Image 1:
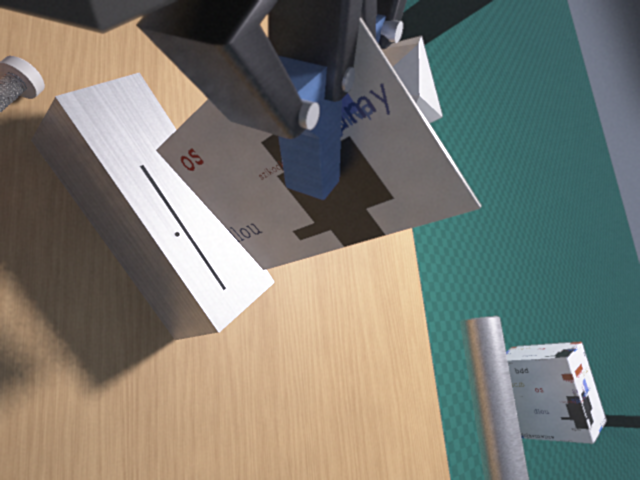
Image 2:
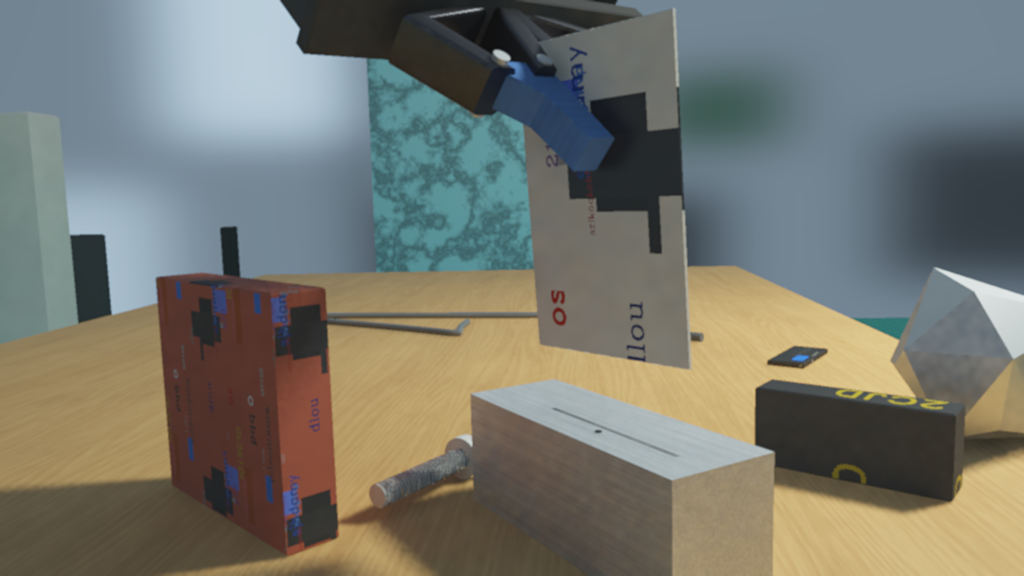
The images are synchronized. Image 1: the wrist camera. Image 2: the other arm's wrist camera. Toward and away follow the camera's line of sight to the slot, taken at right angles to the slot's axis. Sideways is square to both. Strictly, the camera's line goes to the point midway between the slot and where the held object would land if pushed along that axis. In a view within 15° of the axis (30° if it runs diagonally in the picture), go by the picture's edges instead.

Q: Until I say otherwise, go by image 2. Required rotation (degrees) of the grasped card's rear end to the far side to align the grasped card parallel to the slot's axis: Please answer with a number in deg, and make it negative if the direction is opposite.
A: 2

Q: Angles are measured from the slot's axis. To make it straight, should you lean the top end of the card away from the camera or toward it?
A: away

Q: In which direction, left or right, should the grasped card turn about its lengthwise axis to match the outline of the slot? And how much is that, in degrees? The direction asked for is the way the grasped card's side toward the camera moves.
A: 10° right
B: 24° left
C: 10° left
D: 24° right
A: C
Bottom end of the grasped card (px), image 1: (212, 213)
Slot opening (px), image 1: (184, 229)
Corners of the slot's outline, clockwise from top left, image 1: (140, 167), (144, 165), (226, 287), (222, 289)
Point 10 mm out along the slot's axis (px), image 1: (197, 222)
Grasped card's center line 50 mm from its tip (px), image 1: (302, 164)
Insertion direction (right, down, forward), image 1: [-0.67, 0.24, 0.70]
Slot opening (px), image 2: (609, 429)
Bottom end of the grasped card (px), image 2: (608, 356)
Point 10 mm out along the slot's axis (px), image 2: (608, 394)
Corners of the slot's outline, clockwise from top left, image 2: (551, 409), (556, 408), (679, 455), (674, 456)
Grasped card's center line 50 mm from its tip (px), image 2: (597, 171)
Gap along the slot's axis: 20.5 mm
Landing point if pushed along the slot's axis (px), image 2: (609, 429)
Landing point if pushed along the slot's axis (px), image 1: (184, 228)
